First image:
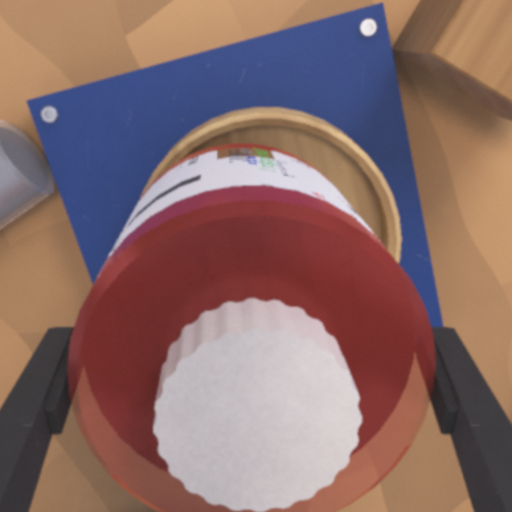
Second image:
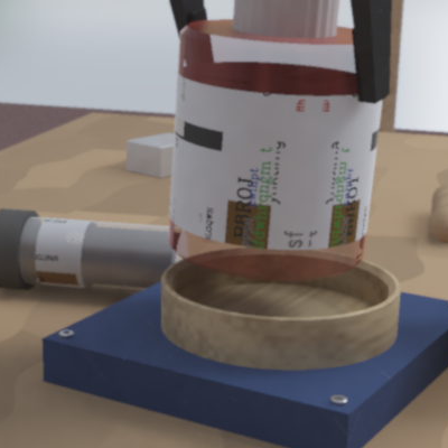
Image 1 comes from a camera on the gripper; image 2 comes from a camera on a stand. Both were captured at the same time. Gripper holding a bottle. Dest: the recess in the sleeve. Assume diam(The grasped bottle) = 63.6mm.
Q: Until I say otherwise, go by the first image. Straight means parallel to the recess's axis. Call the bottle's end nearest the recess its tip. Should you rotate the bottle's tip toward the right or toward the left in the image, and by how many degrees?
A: Toward the right, 2.6°
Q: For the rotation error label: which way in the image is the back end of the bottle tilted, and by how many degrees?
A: Right, 2.6°
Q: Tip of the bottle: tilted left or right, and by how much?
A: Left by 2.6°
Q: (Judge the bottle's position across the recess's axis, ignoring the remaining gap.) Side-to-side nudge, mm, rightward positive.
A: 7.0 mm
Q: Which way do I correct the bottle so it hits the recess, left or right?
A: right
